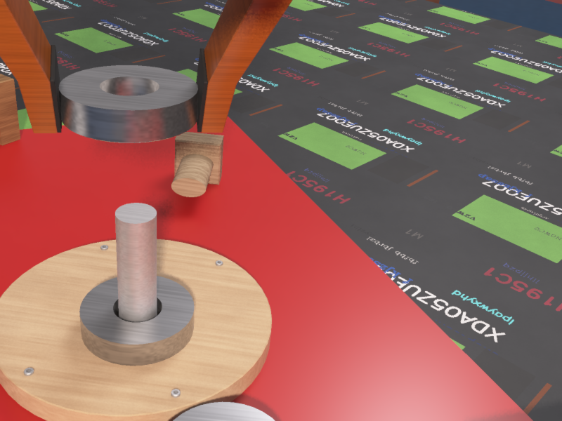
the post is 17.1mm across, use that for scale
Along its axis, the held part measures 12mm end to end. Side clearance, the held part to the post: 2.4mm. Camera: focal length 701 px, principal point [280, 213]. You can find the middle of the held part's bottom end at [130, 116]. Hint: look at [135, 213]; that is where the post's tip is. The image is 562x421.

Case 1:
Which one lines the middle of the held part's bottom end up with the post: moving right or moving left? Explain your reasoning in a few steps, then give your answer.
Lower end at [130, 116], post at [135, 213]
Gap along the axis ≈ 44.4 mm
Pushed straight on, it lands at [132, 215]
Its miss has a component of 3.1 px left
Scale that way ≈ 2.45 px/mm
Offset = 3.1 / 2.45 = 1.3 mm
So: right
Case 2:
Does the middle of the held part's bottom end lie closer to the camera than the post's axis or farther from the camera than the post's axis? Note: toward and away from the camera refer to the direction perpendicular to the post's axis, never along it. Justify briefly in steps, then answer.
Lower end at [130, 116], post at [135, 213]
Gap along the axis ≈ 44.4 mm
Pushed straight on, it lands at [132, 215]
Its miss has a component of 2.8 px closer to the camera
Scale that way ≈ 1.23 px/mm
Offset = 2.8 / 1.23 = 2.3 mm
So: closer
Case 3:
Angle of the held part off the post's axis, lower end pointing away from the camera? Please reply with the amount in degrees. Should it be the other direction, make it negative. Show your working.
If it were straight, the held part would be seen about 67° from end-on
It's seen about 69° from end-on
Its top leans 69 - 67 = 2° farther from the camera, so its lower end points closer to the camera
So: -2
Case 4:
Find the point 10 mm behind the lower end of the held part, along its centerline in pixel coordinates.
[129, 91]
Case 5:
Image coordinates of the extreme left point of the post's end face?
[115, 213]
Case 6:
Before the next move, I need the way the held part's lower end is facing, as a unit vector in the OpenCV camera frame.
[-0.07, 0.87, 0.48]
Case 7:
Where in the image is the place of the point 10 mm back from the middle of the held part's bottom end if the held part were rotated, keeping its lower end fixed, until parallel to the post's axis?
[130, 92]
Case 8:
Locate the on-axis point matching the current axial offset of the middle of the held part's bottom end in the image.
[134, 114]
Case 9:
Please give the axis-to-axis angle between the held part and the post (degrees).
2
